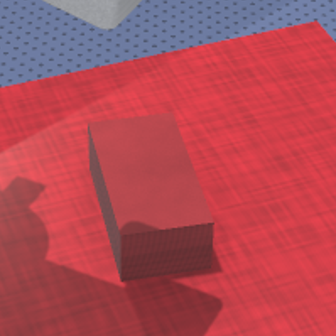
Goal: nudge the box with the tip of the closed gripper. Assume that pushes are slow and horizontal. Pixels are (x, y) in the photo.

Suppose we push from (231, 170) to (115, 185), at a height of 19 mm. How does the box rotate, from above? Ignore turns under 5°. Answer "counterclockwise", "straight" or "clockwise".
counterclockwise
